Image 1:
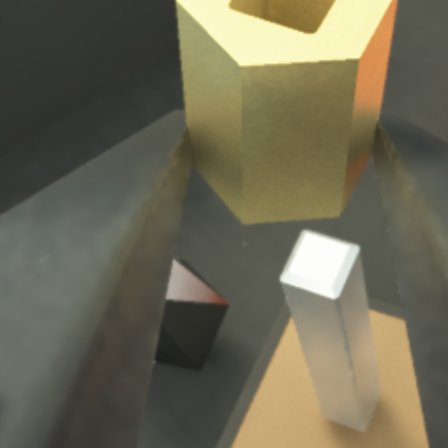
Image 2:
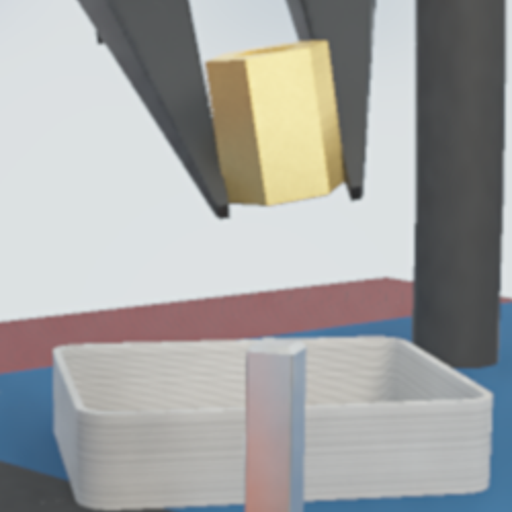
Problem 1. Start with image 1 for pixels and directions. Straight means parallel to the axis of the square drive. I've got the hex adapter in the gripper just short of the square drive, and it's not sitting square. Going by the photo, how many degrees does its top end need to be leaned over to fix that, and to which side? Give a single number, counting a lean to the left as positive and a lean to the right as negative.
10.1°

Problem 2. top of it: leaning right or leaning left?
right

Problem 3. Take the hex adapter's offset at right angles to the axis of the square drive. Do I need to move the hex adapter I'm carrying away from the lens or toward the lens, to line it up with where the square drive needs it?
I need to move it away from the lens.

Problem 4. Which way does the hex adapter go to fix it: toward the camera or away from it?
Away from the camera, 0.7 mm.

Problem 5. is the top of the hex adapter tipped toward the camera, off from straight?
no

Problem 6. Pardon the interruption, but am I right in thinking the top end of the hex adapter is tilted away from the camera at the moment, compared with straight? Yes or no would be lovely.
Yes

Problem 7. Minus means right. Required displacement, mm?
-1.6 mm
